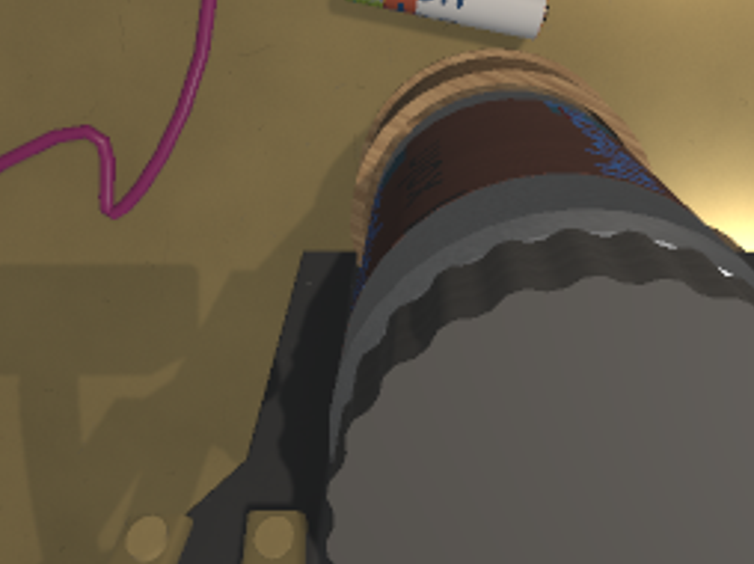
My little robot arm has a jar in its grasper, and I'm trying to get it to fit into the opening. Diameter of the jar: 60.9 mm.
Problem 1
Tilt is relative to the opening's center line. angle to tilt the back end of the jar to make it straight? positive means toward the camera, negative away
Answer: +3°
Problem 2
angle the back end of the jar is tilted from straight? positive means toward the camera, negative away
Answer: -3°
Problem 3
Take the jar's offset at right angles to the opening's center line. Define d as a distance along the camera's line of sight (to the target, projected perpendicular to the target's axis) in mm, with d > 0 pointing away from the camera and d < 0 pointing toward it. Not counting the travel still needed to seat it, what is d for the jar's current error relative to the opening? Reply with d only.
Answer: -1.6
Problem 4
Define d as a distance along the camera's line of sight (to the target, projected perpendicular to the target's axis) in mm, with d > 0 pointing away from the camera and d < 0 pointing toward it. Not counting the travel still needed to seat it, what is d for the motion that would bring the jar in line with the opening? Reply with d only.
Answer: 1.6
